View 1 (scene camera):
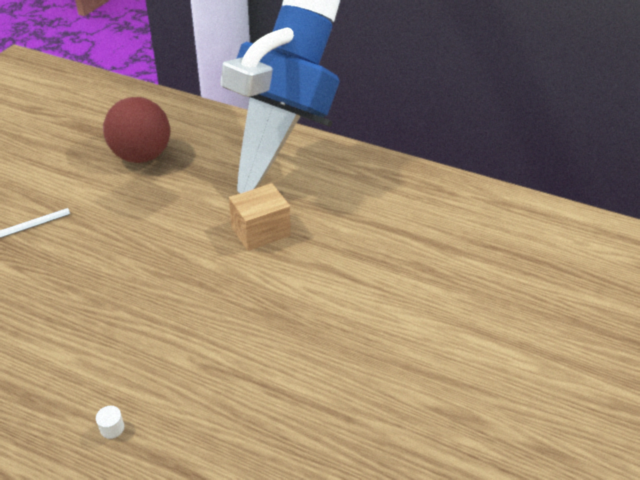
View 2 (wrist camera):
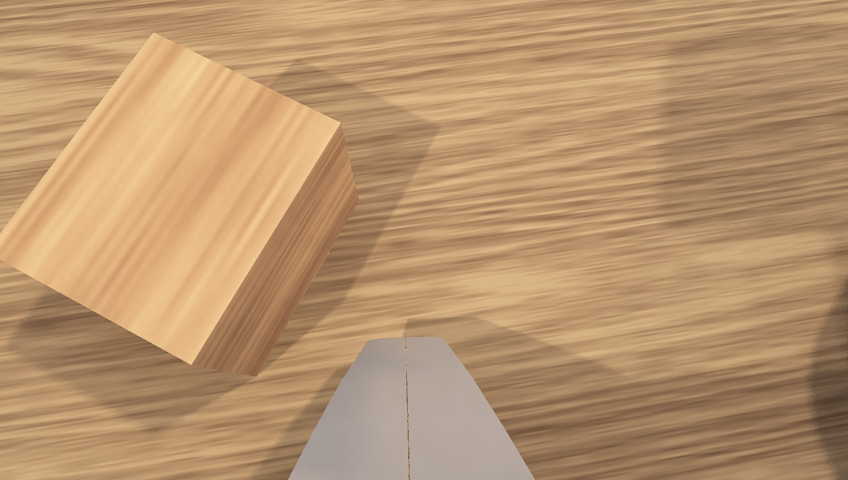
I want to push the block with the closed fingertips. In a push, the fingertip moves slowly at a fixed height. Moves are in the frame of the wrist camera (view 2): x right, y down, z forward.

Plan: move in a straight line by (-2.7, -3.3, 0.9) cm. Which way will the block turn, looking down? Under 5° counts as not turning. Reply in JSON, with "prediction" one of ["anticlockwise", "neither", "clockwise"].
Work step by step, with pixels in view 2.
The push goes from (405, 344) to (287, 190).
In view 2, it goes mostly up.
The center of mass is at (209, 220). Projected to the push's height, it's at (220, 230).
The push's line passes right of the center of mass.
Pushing up, right of the center of mass, turns it counterclockwise.
Answer: {"prediction": "anticlockwise"}
